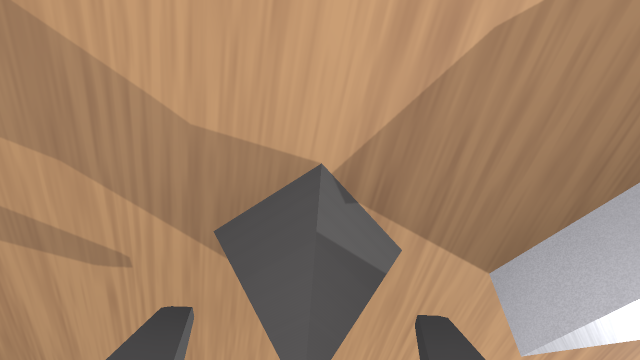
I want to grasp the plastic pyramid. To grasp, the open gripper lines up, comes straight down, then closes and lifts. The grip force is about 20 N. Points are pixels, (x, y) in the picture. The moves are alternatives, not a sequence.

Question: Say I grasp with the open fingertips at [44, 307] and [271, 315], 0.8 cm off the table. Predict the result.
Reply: A finger hits the plastic pyramid on the way in.

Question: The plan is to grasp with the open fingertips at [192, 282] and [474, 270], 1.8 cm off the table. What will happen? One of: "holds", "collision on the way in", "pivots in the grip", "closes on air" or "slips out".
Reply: slips out
